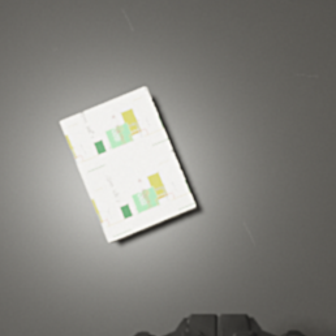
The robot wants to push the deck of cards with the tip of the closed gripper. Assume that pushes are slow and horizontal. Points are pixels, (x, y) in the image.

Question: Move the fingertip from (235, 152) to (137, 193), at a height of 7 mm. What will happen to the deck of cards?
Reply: It slides, and turns clockwise by about 50° (seen from above).
